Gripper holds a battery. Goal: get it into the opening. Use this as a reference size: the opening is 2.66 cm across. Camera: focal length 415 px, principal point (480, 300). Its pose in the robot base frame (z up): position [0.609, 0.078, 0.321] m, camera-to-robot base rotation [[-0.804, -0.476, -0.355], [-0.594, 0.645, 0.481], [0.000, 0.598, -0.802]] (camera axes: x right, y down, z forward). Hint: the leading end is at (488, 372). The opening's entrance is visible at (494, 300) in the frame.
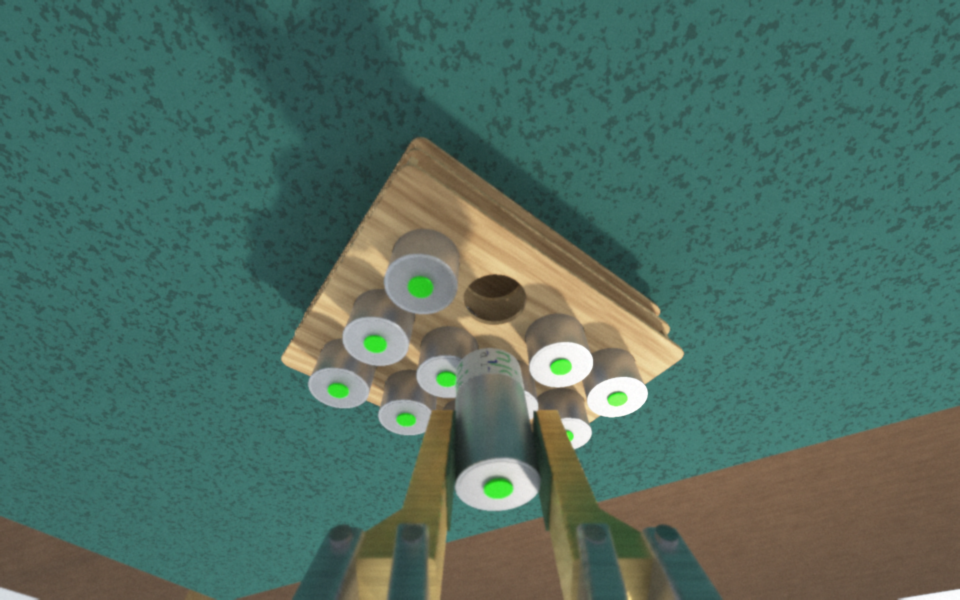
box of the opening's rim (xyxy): [463, 274, 526, 325]
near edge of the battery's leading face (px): (486, 347)
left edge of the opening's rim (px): (463, 301)
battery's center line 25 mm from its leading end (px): (492, 421)
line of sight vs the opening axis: 37°
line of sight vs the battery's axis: 42°
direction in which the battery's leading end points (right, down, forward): [-0.04, -0.53, 0.84]
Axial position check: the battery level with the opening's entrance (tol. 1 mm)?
no
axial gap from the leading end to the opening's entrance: 23 mm
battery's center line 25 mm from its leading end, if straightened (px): (489, 425)
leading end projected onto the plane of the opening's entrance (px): (487, 334)
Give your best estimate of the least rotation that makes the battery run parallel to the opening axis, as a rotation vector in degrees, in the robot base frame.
[-5, -1, 0]
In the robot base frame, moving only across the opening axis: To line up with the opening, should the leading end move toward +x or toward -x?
+x
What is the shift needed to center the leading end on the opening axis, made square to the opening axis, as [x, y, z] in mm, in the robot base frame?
[8.8, -16.9, 0.0]
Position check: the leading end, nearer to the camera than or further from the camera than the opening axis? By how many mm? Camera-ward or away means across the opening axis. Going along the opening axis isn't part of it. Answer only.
19 mm further
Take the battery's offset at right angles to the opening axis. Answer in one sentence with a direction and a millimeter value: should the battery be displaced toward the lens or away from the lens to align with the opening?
It should be displaced 19 mm toward the lens.
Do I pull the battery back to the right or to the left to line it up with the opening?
right
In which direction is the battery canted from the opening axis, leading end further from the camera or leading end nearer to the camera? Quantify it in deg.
4° further
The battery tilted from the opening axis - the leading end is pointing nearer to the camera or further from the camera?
further
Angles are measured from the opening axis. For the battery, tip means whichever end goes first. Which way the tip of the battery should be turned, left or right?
It should be turned to the right.
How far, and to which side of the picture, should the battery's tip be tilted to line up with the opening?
3° to the right
